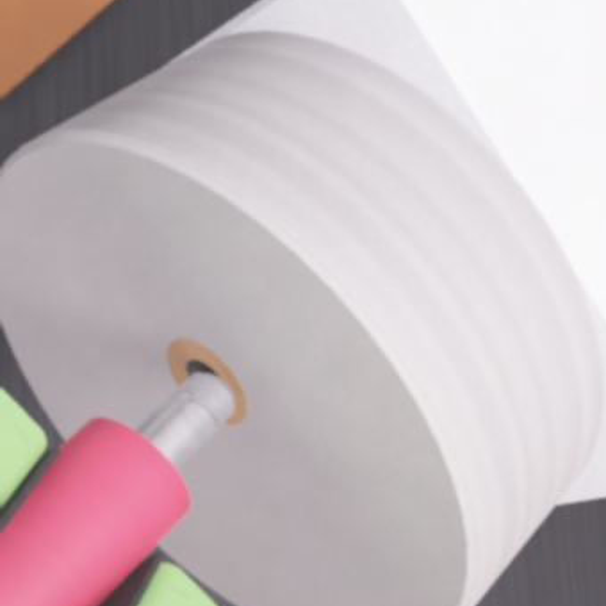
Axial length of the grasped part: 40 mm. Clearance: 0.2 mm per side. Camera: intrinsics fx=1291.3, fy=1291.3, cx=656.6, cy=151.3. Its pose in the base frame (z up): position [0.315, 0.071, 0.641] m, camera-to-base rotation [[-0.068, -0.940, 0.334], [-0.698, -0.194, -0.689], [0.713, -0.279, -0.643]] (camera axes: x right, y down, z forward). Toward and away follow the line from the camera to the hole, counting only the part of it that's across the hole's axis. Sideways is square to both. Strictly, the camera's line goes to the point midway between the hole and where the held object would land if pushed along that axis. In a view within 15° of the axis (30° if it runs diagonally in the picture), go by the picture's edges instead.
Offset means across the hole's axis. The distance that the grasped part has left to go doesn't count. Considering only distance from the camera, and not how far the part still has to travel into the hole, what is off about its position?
It is too close to the camera

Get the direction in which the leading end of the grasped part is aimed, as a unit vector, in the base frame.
[0.72, -0.70, 0.00]

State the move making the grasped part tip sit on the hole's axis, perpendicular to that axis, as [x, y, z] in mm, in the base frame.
[-0.1, -0.1, -7.8]

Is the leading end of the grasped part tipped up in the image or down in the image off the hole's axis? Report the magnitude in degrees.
Up, 4°

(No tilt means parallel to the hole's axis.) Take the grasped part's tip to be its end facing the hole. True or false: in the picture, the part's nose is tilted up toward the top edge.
True

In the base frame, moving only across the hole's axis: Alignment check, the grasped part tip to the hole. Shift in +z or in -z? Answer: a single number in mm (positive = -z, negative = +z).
7.8
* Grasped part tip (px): [218, 388]
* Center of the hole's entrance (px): [206, 381]
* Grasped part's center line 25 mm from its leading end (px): [17, 585]
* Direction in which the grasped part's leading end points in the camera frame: [0.44, -0.54, 0.72]
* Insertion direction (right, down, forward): [0.48, -0.47, 0.74]
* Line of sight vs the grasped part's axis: 64°
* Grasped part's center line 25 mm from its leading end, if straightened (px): [2, 568]
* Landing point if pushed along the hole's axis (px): [243, 367]
